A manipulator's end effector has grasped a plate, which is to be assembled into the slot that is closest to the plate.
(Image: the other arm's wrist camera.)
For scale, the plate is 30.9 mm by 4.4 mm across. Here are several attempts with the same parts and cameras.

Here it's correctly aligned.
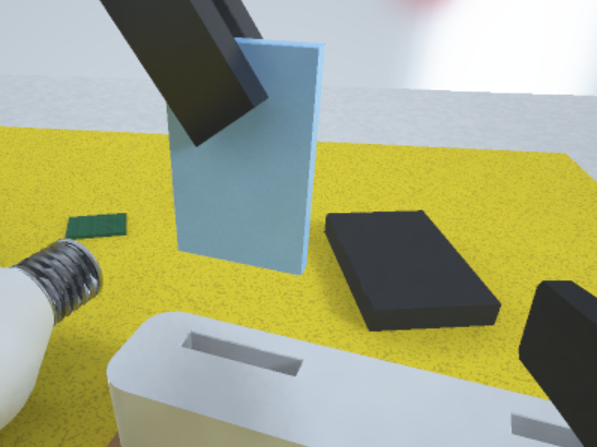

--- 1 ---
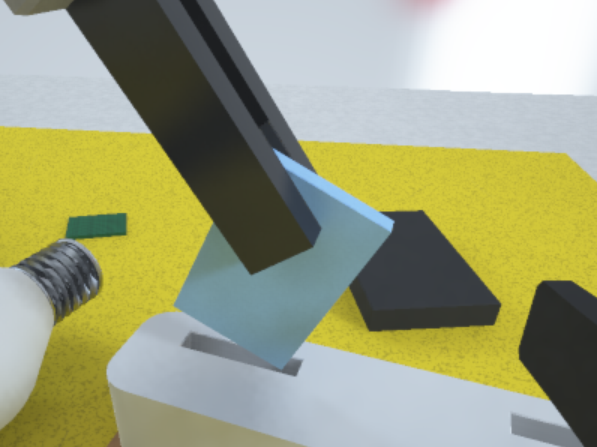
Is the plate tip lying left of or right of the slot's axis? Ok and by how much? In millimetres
Left, 3 mm

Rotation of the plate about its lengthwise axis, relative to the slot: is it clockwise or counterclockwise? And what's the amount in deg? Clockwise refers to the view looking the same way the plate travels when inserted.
Counterclockwise, 3 degrees

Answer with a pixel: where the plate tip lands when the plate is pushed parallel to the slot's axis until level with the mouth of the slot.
(230, 366)

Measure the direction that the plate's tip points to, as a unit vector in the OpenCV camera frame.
[-0.40, 0.64, 0.66]

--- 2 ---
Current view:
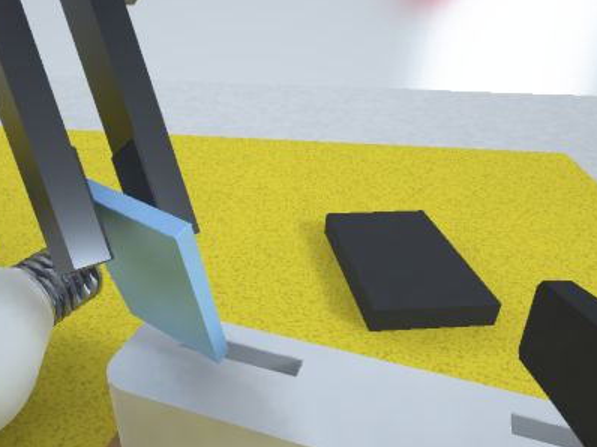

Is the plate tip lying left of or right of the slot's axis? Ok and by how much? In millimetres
Left, 17 mm

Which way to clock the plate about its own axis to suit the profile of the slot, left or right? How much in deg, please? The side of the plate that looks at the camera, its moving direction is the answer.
Right, 15 degrees

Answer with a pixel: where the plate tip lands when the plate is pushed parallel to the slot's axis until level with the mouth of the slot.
(179, 346)

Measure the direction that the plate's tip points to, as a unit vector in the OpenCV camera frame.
[0.12, 0.58, 0.80]

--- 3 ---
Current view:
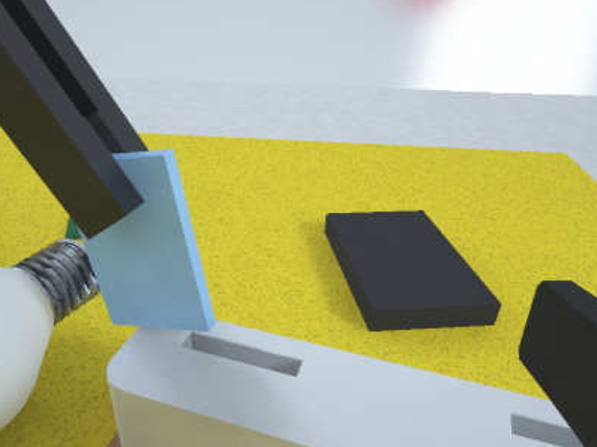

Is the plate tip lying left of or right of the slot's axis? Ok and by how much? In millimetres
Left, 21 mm

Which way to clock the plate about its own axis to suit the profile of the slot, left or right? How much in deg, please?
0 degrees

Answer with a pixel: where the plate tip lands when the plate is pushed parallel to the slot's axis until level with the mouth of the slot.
(164, 335)

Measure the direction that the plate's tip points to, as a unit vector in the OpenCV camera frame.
[0.17, 0.85, 0.50]

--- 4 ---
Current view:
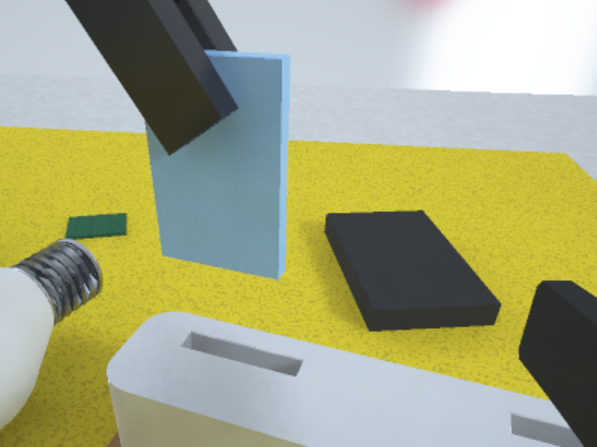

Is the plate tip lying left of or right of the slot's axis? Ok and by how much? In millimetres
Left, 5 mm

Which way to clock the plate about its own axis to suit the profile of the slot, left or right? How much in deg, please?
Right, 2 degrees

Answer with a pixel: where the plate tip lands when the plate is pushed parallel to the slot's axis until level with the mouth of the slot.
(224, 347)

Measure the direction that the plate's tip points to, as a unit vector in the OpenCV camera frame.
[0.02, 0.82, 0.57]

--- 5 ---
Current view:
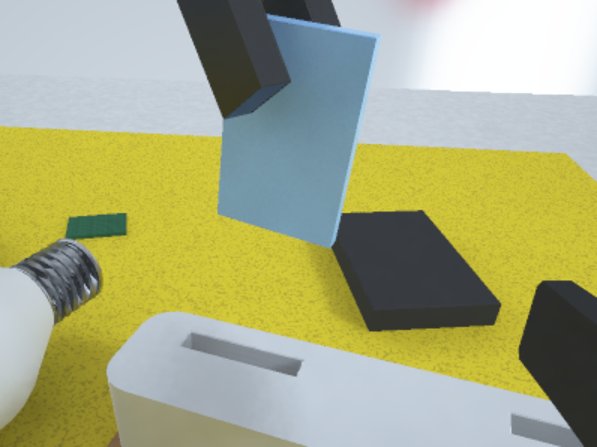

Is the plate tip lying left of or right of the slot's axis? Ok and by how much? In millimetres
Right, 8 mm

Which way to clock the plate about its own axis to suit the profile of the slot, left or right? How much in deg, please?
Right, 4 degrees

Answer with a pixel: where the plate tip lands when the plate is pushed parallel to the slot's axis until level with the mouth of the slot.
(270, 323)

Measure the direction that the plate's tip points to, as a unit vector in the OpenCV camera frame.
[-0.09, 0.79, 0.61]

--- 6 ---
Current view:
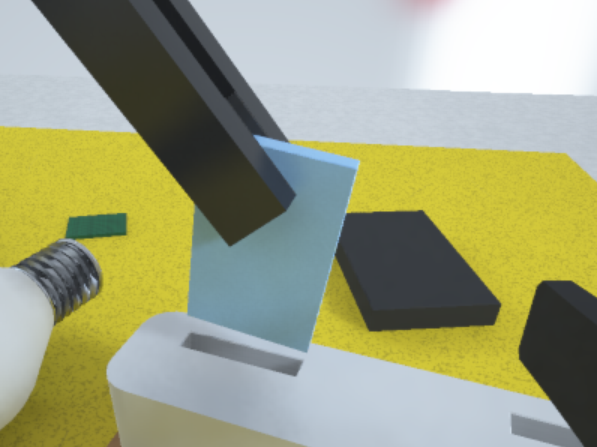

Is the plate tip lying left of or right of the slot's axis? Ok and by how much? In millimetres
Right, 2 mm

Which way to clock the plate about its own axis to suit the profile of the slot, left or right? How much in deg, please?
Left, 3 degrees

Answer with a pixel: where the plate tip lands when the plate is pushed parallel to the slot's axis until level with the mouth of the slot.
(248, 367)

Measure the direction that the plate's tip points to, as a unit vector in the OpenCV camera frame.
[-0.12, 0.78, 0.61]
